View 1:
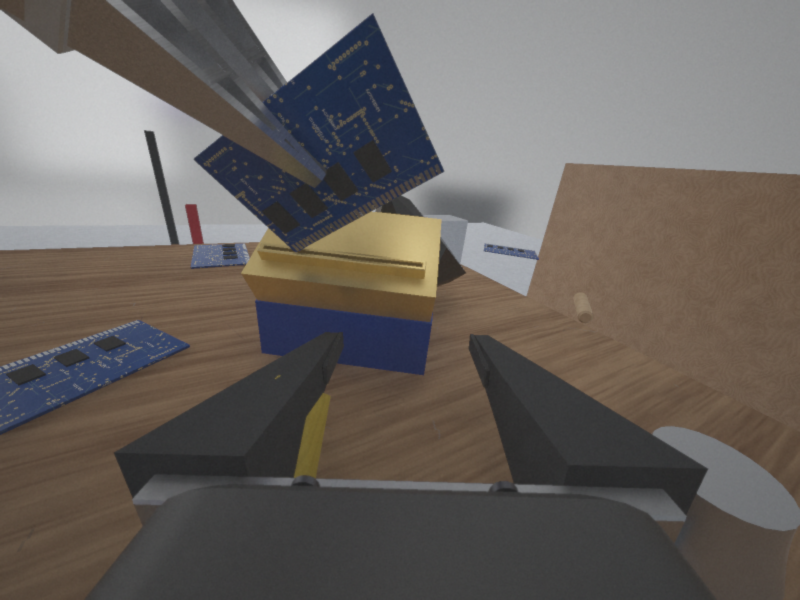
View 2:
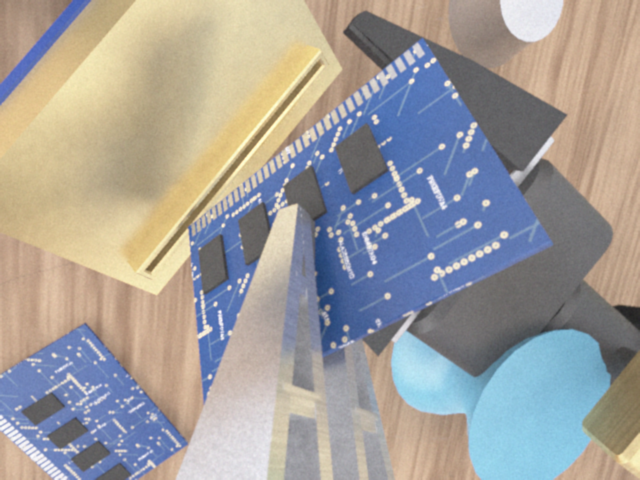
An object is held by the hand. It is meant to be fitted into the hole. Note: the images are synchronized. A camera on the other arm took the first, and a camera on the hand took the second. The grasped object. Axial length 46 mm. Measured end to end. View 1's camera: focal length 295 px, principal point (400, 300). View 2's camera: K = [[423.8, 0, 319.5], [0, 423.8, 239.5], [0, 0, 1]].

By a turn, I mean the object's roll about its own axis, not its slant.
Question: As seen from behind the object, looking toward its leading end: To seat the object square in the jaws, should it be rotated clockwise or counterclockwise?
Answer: clockwise
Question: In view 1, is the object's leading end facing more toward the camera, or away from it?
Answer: away
